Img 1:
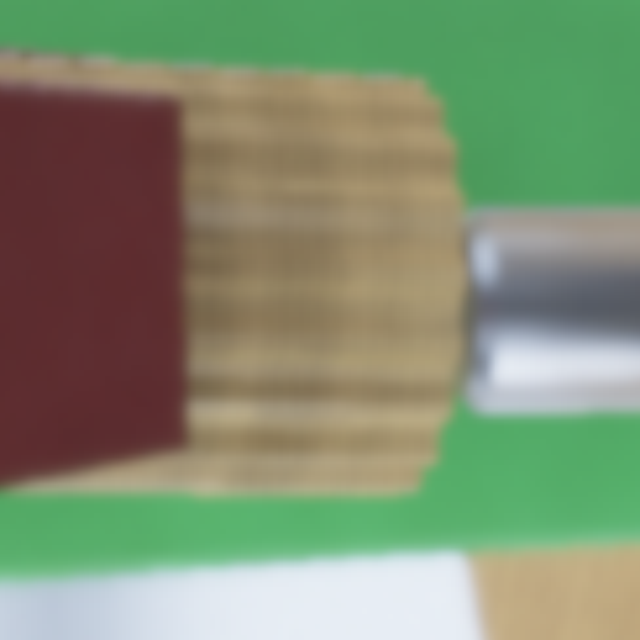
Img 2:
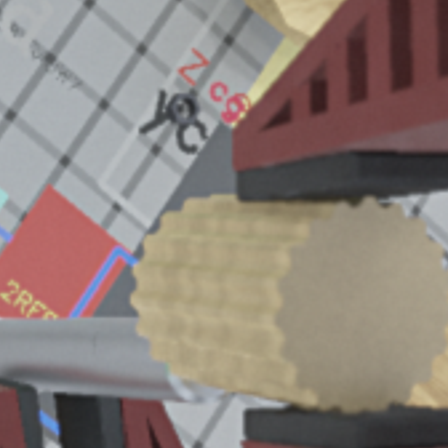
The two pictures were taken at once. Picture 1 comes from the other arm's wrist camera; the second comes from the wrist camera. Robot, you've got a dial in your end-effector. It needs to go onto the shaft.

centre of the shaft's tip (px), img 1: (460, 310)
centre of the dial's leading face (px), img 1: (406, 286)
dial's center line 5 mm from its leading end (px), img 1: (278, 282)
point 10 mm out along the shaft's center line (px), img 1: (184, 312)
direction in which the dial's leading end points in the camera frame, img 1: [0.93, 0.02, 0.37]
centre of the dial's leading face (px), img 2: (213, 289)
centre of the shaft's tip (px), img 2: (208, 360)
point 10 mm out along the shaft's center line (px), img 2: (271, 362)
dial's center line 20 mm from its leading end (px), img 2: (363, 307)
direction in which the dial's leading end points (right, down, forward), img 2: [-0.42, -0.08, 0.90]
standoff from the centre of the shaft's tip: 1 mm
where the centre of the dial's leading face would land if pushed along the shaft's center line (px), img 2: (208, 290)
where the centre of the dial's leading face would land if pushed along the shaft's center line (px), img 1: (430, 286)

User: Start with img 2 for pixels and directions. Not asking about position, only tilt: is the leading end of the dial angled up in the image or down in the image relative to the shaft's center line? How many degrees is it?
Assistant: up, 5°

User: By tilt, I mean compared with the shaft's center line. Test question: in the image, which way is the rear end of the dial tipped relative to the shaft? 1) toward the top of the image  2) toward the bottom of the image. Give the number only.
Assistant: 2

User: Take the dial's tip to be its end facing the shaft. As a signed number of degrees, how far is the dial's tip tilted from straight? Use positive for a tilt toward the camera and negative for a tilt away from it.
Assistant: +3°

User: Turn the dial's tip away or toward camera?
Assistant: away

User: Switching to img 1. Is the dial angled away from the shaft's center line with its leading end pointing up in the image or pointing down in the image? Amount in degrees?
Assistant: down, 2°

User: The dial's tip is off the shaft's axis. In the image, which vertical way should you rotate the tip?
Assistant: Up
